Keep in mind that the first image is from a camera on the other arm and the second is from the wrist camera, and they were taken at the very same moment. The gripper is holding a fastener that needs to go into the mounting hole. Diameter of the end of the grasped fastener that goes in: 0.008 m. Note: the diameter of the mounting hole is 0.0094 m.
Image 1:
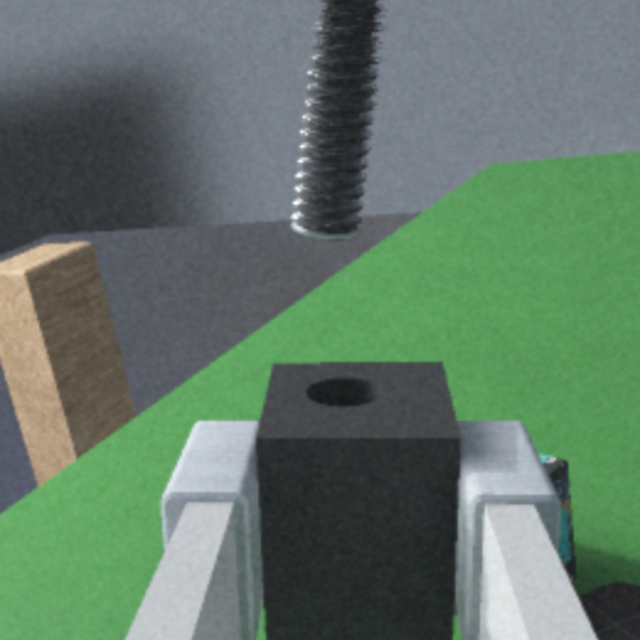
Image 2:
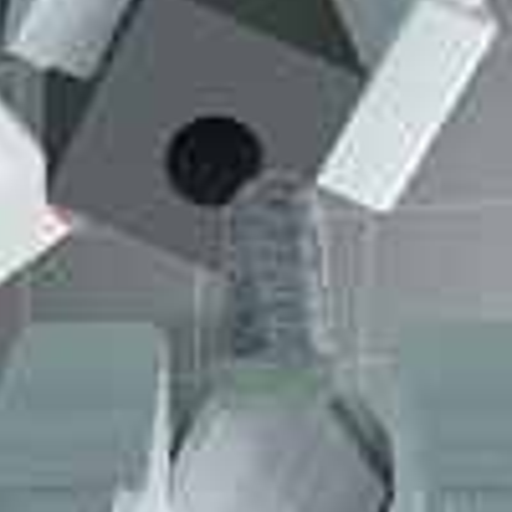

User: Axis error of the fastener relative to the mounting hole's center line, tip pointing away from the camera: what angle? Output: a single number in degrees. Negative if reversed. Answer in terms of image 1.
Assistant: 2
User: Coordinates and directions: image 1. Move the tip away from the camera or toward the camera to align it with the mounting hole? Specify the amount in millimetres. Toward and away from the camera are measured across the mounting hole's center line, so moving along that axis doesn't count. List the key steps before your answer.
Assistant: Image 1: tip at (325, 231), mounting hole at (343, 391)
Image 2: tip at (276, 216), mounting hole at (214, 162)
Let g be the gap along the axis, d the offset away from image 1's camera, and s the offset to the right in image 1
s ≈ -1.8 mm
In image 1 it looks 17.9 mm out along the axis: 0.92 g + 0.39 d = 17.9
In image 2 it looks 5.5 mm out along the axis: 0.37 g + 0.75 d - 0.54 s = 5.5
Solving: g = 21.4 mm, d = -4.5 mm
Final answer: Away, 4.5 mm
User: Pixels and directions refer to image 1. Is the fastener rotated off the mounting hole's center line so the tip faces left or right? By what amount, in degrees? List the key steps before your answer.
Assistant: Tip at (325, 231)
20 mm back along its center line: (346, 43)
If it were straight, that would be at (322, 42)
The difference has a component of 24.5 px right
At about 9.68 px/mm, that's 24.5 / 9.68 = 2.5 mm
Its tail end leans asin(2.5 / 20) = 7° that way, so its tip points left
Final answer: Left, 7 degrees
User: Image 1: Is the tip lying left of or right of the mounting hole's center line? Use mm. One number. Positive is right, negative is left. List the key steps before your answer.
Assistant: Tip at (325, 231), mounting hole at (343, 391)
Gap along the axis ≈ 21.3 mm
Pushed straight in, it lands at (328, 406)
Its miss has a component of 15.1 px left
Scale that way ≈ 8.21 px/mm
Offset = 15.1 / 8.21 = 1.8 mm
Final answer: -1.8
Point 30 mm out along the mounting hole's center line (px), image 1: (340, 146)
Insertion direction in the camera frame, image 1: [0.03, 0.93, 0.36]
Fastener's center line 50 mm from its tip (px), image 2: (278, 479)
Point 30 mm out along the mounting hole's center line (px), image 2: (241, 298)
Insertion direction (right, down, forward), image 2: [-0.03, -0.38, 0.92]
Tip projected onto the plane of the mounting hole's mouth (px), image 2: (252, 127)
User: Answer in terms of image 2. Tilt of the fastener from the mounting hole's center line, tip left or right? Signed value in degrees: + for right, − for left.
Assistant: 5
